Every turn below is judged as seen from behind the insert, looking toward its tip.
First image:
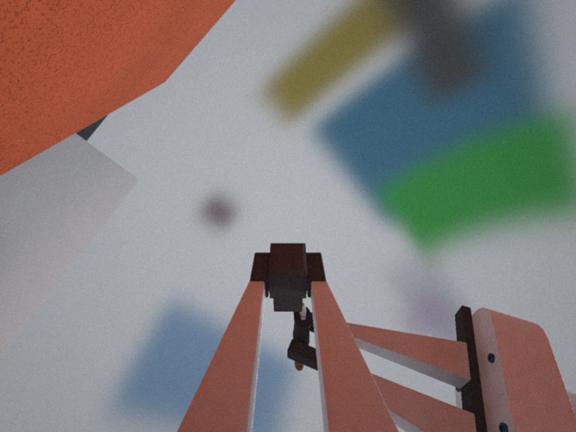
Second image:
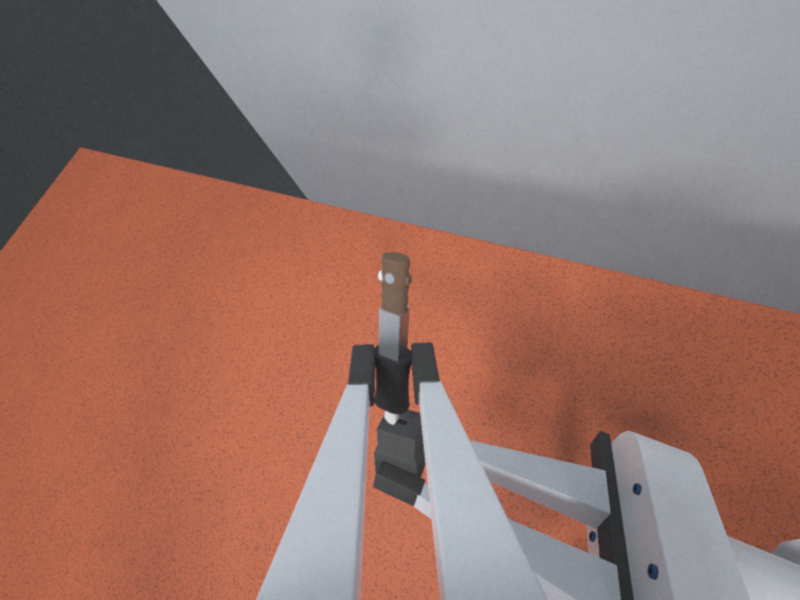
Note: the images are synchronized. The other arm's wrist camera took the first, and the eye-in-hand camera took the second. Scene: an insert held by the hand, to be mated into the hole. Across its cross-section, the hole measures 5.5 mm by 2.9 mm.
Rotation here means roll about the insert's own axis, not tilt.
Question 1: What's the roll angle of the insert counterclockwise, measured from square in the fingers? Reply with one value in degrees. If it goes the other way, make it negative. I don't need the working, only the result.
-31
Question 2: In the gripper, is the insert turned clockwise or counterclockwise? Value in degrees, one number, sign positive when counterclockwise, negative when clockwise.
-31
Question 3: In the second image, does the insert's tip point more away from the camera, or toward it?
away
